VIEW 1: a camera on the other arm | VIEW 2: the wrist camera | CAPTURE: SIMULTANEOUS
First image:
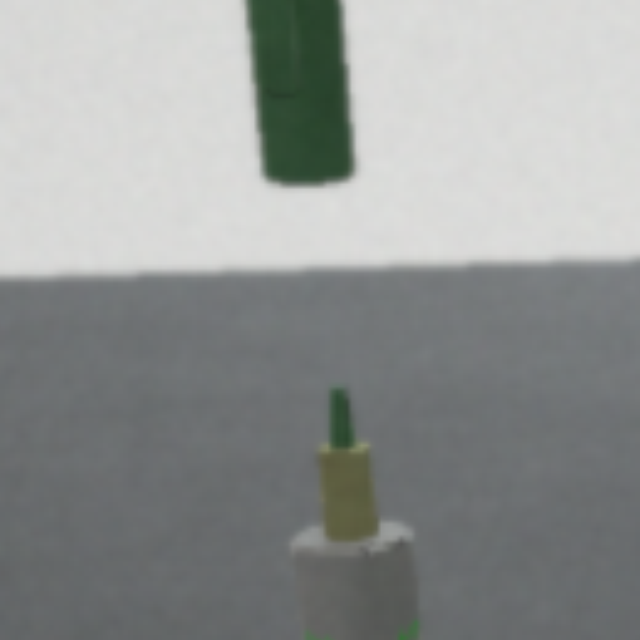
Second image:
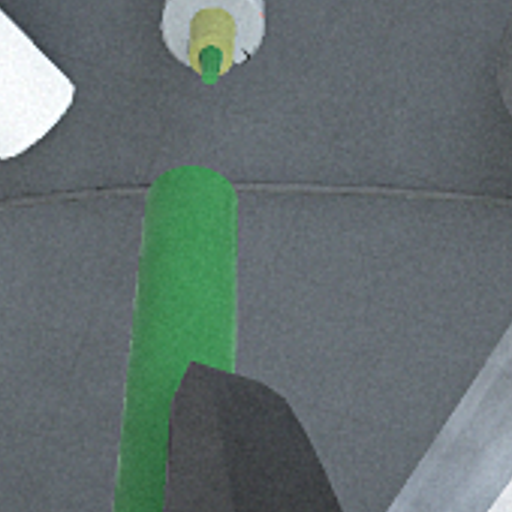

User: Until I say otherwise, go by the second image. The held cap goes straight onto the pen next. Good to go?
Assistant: Not yet. Tilt the held cap's rear end 6° nearer to the camera, pivoting on its leading end. Shift the held cap 1.2 mm to the right and 4.5 mm nearer to the camera. Then slide it straight on.
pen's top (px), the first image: (337, 387)
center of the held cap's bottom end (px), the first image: (309, 177)
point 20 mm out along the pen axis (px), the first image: (319, 204)
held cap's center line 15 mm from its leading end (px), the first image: (296, 30)
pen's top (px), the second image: (210, 77)
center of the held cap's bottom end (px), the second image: (191, 202)
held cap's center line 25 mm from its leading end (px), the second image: (182, 358)
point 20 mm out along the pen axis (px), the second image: (206, 151)
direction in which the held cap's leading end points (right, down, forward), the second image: [0.01, -0.79, 0.62]
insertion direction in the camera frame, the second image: [0.00, -0.73, 0.69]
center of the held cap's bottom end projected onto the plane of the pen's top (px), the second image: (198, 109)
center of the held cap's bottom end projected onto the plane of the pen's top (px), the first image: (331, 396)

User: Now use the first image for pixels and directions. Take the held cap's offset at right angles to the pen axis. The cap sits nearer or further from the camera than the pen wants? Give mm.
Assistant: Nearer, 4.6 mm.
